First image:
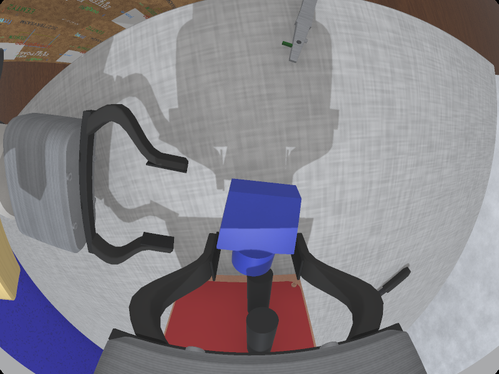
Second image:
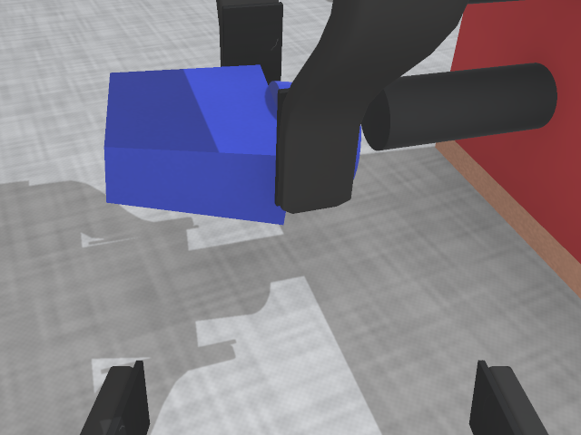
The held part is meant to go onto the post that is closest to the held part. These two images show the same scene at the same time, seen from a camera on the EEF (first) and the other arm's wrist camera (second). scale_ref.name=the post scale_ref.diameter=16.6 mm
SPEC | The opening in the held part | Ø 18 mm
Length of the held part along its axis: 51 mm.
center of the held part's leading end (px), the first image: (251, 260)
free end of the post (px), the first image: (260, 273)
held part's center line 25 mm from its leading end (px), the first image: (257, 230)
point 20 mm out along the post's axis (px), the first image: (261, 250)
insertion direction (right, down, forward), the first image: [0.00, 0.92, 0.38]
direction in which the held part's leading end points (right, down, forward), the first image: [-0.12, 0.87, 0.48]
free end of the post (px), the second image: (374, 115)
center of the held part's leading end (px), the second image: (342, 140)
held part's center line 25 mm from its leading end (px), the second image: (232, 136)
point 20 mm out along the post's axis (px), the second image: (293, 125)
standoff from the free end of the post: 10.0 mm
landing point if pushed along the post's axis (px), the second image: (382, 134)
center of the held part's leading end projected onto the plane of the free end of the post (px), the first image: (251, 271)
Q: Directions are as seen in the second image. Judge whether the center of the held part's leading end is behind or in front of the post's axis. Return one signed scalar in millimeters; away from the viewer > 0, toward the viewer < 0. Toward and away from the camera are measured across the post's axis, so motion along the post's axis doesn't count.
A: -3.3
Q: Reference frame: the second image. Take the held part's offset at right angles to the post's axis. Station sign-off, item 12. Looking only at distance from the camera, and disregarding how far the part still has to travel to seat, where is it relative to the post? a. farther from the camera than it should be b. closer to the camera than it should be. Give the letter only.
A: b
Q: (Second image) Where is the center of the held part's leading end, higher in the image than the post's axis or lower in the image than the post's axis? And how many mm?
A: 4.6 mm lower
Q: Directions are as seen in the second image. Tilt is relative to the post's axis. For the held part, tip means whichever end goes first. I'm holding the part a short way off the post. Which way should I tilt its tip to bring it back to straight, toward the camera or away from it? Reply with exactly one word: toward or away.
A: away
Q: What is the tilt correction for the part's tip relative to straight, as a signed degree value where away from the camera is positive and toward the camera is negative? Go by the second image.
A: +2°
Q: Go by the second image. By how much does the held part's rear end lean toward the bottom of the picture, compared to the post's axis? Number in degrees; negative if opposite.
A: -9
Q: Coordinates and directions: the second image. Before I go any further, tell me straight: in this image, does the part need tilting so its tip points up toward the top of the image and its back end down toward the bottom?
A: Yes
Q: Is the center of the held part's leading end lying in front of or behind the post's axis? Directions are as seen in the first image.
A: behind
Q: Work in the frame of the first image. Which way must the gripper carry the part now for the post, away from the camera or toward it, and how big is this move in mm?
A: Toward the camera, 2.0 mm.
